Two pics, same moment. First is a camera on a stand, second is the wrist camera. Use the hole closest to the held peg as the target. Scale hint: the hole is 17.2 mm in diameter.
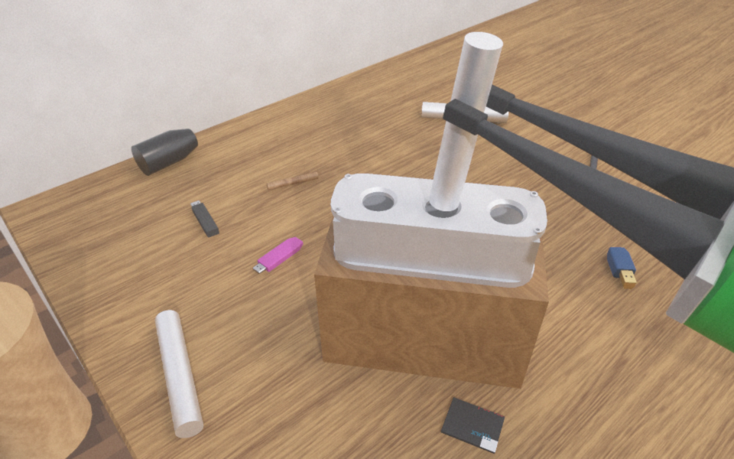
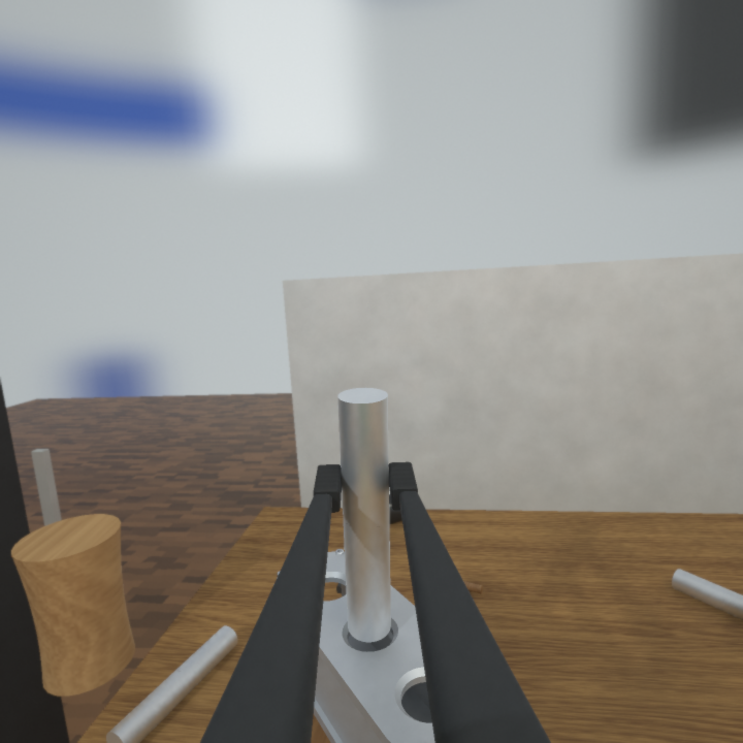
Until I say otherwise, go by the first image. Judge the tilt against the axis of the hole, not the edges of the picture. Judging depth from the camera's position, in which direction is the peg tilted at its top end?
Toward the camera's position

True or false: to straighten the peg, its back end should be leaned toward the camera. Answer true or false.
false

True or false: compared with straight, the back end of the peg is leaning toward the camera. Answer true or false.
true

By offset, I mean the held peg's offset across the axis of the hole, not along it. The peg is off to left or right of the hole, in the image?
Right

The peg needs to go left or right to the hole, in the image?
Left

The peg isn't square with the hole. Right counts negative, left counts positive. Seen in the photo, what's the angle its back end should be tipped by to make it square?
6°

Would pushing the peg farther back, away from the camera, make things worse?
No

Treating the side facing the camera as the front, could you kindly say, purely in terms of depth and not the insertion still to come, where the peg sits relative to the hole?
In front of it
